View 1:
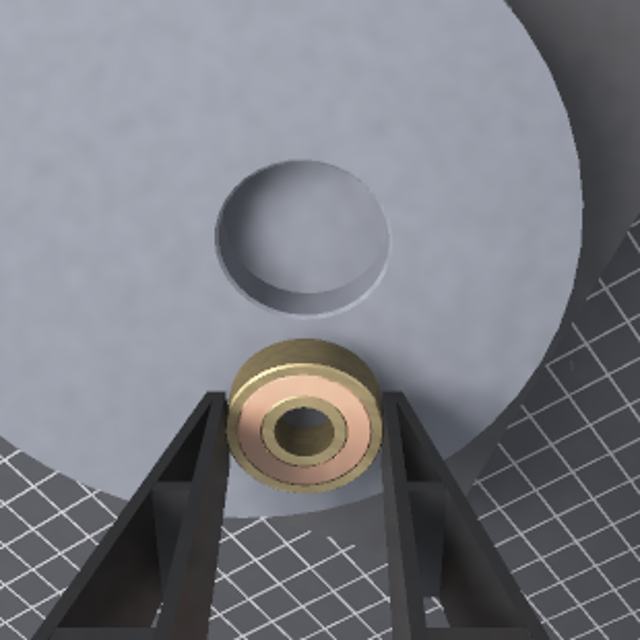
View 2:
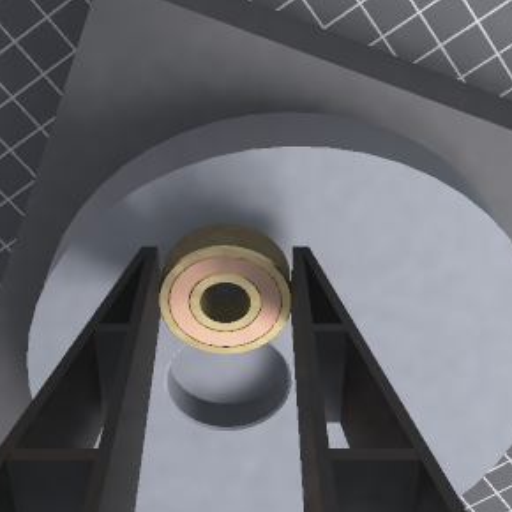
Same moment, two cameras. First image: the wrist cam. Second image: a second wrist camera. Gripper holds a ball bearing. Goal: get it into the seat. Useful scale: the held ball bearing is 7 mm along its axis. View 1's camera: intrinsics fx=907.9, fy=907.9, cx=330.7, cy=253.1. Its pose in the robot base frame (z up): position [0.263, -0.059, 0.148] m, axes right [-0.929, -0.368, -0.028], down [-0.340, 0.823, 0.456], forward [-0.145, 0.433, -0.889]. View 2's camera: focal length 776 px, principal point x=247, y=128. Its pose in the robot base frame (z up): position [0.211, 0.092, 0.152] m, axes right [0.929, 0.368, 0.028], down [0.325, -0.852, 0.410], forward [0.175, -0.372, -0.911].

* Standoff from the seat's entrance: 2.1 mm
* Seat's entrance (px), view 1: x=303, y=243
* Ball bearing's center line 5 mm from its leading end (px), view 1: x=304, y=424
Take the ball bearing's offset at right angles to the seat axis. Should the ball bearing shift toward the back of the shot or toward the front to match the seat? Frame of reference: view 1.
Toward the front
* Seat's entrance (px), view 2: x=228, y=382
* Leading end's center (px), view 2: x=226, y=278
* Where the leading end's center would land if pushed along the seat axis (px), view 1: x=306, y=395
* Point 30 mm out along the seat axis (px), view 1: x=288, y=368
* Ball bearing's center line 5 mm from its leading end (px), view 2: x=225, y=296
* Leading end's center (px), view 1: x=305, y=404
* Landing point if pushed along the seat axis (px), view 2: x=226, y=271
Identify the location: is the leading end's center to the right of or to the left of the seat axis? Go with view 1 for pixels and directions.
Right
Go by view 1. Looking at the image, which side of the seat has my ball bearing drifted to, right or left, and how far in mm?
Right, 2.6 mm
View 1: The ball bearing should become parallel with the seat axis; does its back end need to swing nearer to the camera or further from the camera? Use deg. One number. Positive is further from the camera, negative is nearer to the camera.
2
